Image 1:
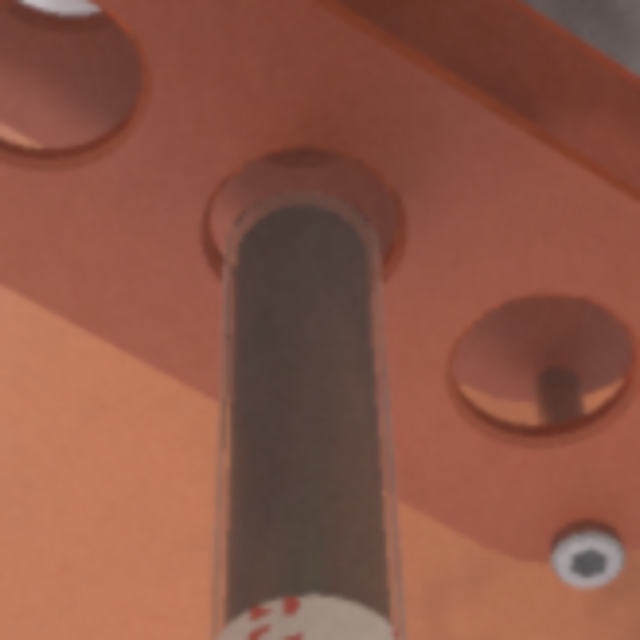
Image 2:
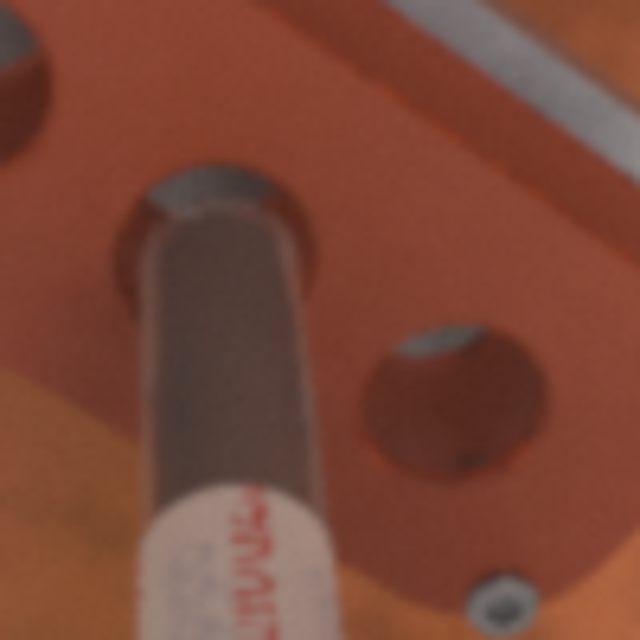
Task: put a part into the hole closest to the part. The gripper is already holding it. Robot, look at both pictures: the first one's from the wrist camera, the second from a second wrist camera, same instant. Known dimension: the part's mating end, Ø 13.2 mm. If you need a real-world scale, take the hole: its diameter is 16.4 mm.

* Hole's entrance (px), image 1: [304, 233]
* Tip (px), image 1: [301, 247]
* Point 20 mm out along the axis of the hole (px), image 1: [307, 392]
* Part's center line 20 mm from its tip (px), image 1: [304, 410]
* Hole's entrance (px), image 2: [215, 259]
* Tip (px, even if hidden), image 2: [219, 263]
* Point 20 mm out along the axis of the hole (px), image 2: [221, 378]
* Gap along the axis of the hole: 1.5 mm
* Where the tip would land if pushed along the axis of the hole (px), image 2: [218, 255]
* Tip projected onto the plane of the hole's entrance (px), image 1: [301, 236]
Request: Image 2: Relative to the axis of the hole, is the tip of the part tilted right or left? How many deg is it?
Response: 0°
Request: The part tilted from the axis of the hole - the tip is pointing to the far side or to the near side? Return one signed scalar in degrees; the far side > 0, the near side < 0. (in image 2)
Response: 0
